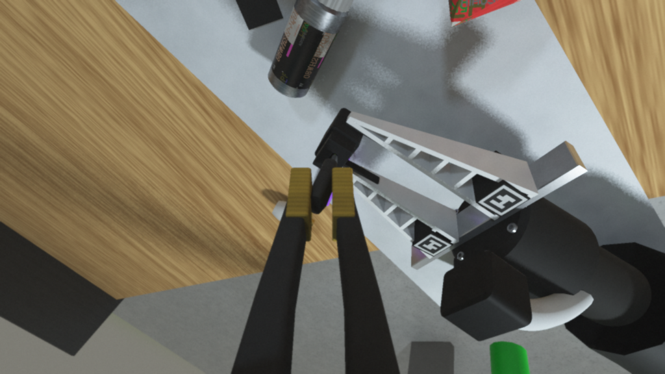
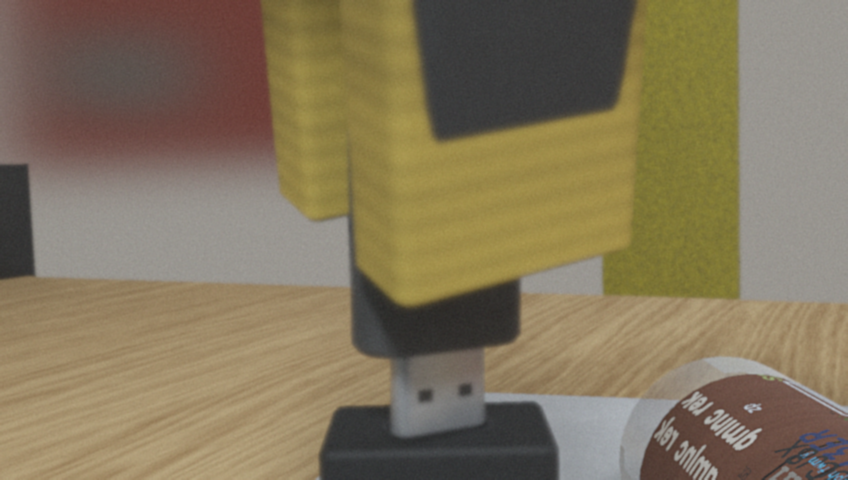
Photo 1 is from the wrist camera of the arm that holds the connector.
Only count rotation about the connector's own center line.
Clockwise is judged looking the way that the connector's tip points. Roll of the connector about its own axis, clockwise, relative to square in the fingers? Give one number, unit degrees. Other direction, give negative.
1
